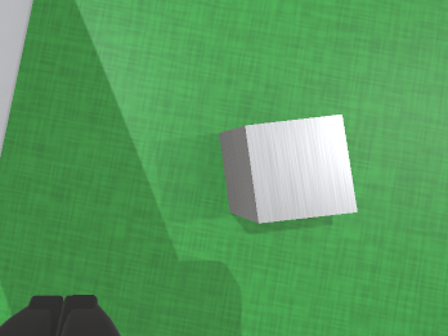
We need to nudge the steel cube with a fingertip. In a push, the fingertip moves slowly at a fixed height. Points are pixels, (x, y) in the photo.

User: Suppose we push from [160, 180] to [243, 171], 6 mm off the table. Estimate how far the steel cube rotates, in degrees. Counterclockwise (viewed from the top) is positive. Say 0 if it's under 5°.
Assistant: 0

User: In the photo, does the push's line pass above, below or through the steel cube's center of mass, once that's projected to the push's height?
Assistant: Through it

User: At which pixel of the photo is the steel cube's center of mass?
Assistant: [280, 168]

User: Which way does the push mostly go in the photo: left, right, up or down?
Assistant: right
